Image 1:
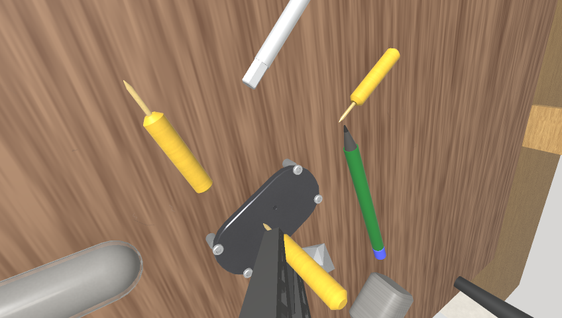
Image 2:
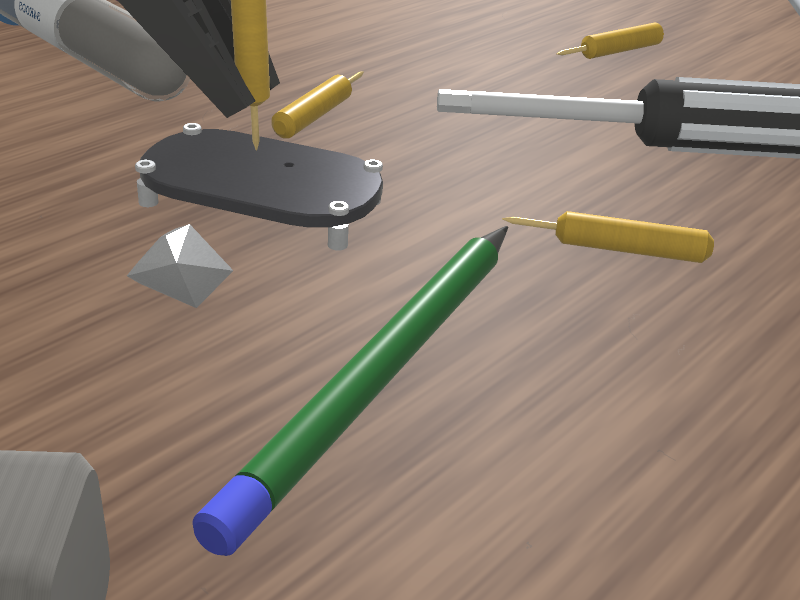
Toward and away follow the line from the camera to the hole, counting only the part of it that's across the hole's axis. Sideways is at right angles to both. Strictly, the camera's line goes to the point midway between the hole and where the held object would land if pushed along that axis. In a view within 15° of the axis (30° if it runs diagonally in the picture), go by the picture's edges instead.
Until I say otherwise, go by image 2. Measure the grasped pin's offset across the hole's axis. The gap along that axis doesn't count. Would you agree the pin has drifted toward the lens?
No

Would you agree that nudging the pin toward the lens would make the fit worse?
No

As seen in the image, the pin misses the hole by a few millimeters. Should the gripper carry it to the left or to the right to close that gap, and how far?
To the right, 8 mm

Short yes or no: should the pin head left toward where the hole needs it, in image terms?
No

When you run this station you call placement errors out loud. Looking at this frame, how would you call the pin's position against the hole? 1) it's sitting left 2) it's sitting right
1

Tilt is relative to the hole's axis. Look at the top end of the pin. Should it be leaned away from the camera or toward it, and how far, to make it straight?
Away from the camera, 4 degrees
